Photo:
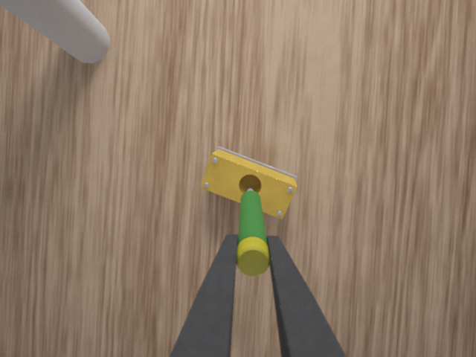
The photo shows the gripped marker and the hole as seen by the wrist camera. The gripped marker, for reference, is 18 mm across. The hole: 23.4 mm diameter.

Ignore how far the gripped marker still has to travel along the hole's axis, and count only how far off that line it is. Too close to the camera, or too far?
Too far.
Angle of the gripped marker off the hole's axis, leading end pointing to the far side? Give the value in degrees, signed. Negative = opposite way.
-1
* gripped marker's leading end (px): (250, 188)
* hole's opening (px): (250, 185)
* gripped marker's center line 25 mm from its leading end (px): (250, 196)
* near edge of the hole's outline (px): (253, 174)
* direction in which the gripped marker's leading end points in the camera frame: [0.02, -0.27, 0.96]
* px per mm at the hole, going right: 1.0
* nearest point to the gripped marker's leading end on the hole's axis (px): (249, 185)
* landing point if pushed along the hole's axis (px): (250, 188)
